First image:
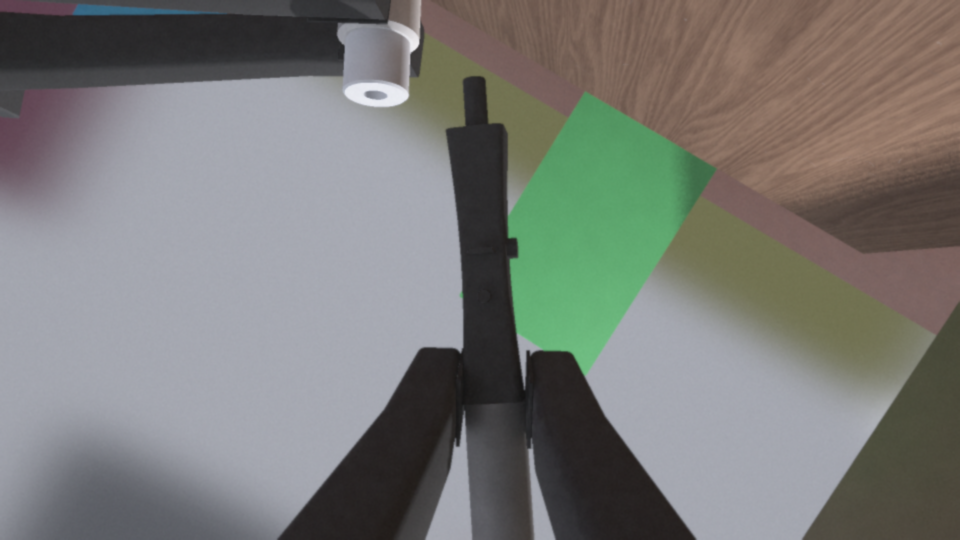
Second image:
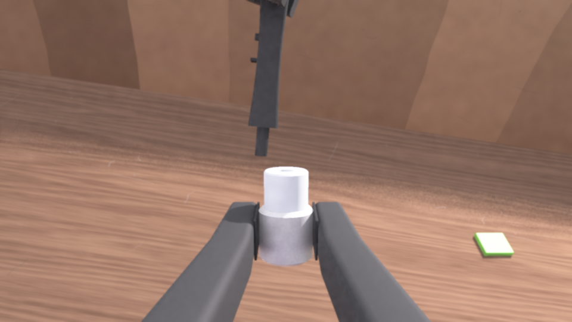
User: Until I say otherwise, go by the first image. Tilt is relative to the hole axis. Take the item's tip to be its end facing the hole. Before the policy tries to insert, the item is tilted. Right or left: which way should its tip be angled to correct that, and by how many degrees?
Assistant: Right, 6 degrees
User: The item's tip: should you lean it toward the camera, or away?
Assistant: away
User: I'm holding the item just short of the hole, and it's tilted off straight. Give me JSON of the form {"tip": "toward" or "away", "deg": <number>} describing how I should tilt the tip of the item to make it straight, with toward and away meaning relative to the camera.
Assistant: {"tip": "away", "deg": 4}
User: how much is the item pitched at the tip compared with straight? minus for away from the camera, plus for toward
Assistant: +4°
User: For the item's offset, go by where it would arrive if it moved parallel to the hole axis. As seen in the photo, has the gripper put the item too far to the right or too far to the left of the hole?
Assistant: It has put it too far to the right.
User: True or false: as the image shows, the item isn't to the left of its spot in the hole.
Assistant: True
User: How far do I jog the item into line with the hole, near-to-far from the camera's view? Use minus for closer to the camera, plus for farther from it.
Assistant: +12.1 mm
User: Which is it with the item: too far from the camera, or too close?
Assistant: Too close to the camera, 12.1 mm.
